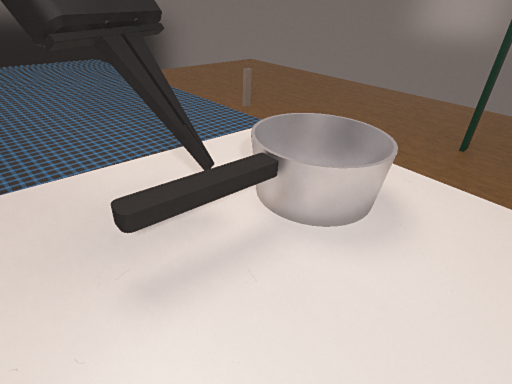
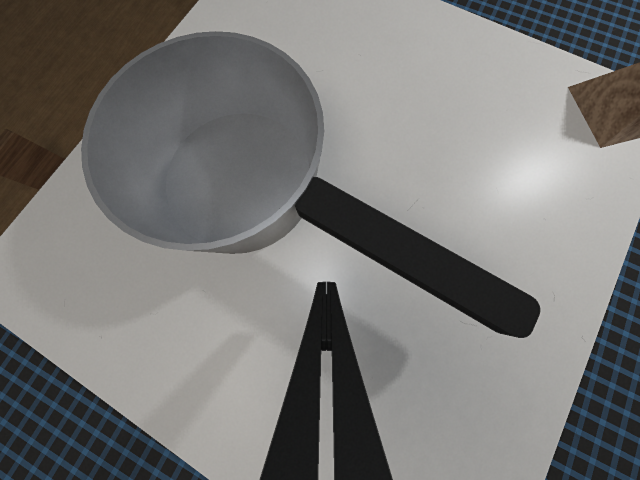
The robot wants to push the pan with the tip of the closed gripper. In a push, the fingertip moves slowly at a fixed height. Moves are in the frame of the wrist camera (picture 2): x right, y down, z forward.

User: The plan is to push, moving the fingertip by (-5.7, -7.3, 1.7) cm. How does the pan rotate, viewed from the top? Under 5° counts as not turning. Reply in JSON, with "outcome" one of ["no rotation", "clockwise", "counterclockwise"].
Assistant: {"outcome": "no rotation"}

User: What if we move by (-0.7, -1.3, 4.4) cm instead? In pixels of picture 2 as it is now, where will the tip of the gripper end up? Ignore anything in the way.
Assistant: (316, 257)

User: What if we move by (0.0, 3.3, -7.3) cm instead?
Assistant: (333, 447)

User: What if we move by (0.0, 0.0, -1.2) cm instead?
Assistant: (327, 289)

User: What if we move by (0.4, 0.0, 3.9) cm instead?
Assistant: (330, 276)

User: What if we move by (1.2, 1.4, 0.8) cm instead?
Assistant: (347, 306)

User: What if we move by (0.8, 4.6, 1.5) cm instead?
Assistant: (338, 356)
